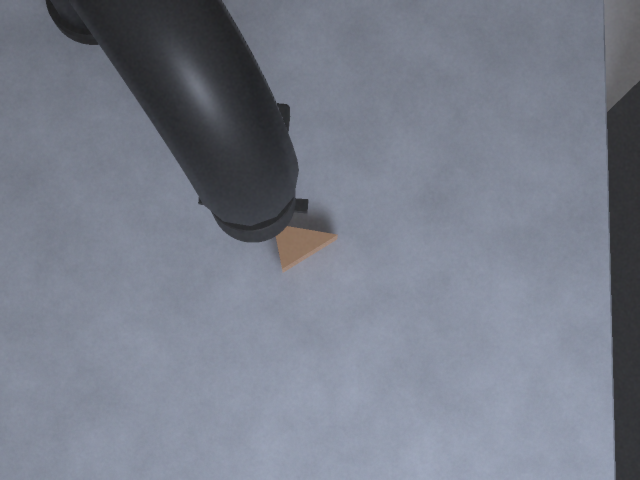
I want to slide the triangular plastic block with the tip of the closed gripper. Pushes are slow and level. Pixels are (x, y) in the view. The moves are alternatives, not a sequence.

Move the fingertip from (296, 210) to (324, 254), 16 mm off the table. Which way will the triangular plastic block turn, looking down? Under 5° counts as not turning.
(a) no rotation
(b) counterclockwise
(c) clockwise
c

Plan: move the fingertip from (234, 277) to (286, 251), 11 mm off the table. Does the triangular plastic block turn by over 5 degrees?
No

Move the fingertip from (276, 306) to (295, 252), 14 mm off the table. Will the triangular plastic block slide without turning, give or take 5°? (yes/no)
no
